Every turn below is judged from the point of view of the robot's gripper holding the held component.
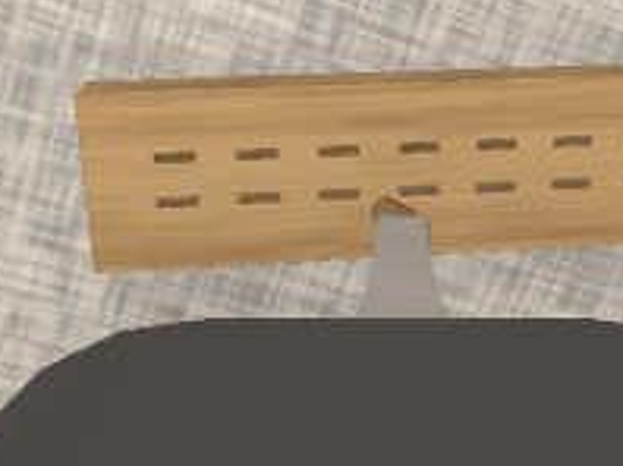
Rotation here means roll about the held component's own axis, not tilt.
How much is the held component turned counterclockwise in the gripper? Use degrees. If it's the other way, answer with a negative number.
-28.2
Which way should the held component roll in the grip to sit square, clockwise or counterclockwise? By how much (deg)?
28.2° counterclockwise
